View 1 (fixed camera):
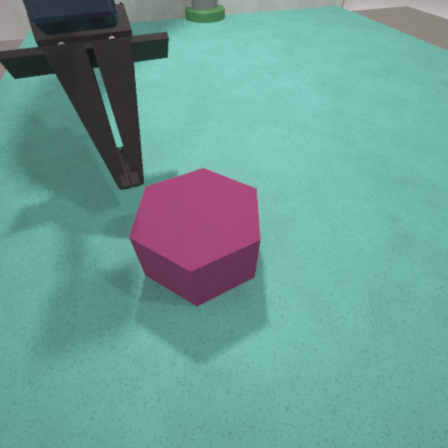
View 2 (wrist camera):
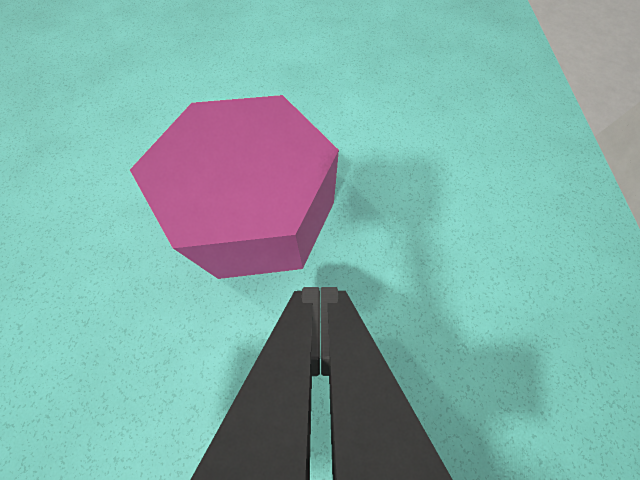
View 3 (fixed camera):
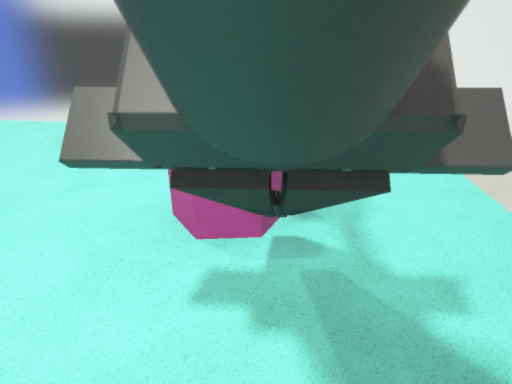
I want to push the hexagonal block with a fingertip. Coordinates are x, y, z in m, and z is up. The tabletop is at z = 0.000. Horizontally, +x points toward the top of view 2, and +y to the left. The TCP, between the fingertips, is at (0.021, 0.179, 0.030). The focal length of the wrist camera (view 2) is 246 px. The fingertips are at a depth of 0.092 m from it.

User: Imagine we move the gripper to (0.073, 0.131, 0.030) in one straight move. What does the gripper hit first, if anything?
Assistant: Nothing

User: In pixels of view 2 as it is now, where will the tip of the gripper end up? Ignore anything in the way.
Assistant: (424, 180)
